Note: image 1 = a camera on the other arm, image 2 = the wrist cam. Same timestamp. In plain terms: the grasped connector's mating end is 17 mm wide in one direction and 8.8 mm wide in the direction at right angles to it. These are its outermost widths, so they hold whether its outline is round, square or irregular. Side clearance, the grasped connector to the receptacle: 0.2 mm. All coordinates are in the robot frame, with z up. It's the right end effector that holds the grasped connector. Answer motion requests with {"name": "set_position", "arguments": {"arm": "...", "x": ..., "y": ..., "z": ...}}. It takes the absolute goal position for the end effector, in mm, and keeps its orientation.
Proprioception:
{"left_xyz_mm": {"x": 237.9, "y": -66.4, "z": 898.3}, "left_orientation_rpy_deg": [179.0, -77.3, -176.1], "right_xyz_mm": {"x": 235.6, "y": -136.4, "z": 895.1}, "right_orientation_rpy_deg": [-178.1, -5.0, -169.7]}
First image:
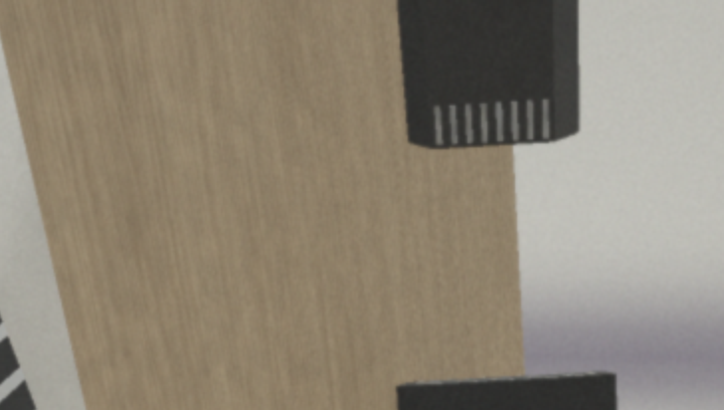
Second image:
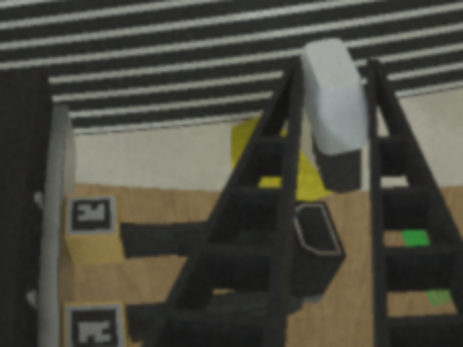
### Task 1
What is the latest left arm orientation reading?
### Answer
[179.0, -77.3, -176.1]

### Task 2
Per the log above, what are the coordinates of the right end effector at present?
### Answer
{"x": 235.6, "y": -136.4, "z": 895.1}
